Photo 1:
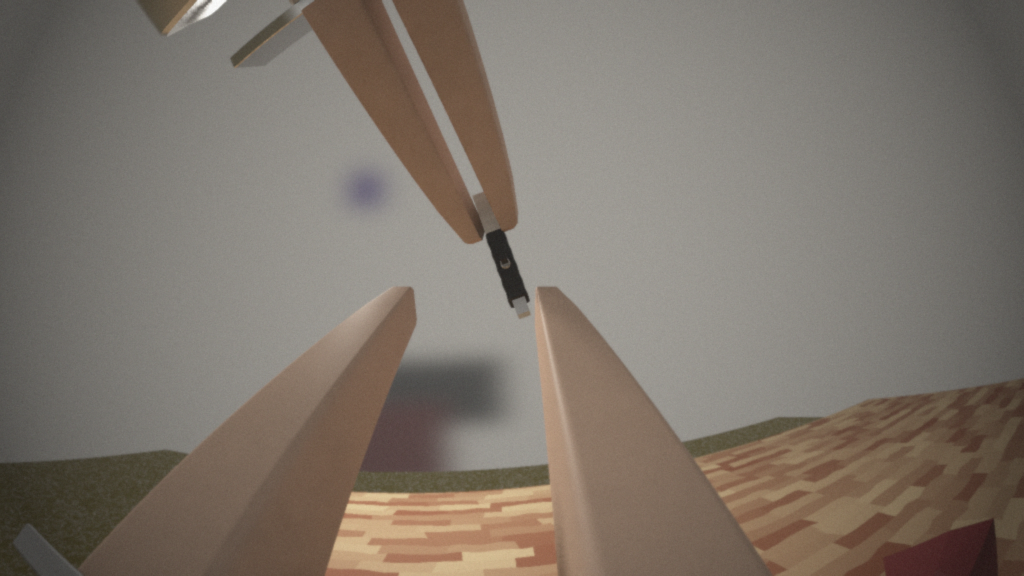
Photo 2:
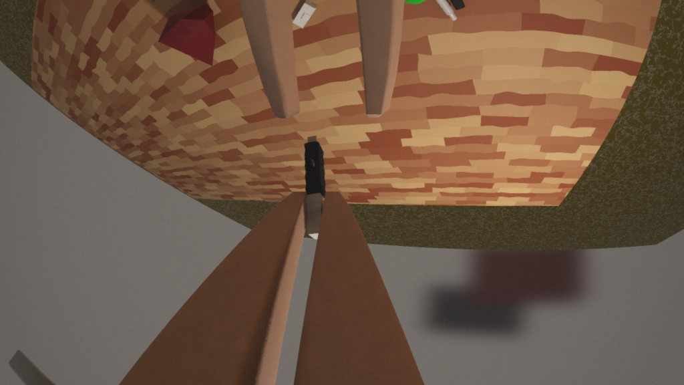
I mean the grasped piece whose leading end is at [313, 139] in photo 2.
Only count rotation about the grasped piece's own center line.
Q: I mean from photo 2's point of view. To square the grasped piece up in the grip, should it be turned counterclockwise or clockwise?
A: Clockwise
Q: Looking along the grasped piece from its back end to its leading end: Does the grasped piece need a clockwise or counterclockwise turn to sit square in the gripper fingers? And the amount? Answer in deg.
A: Clockwise, 11 degrees
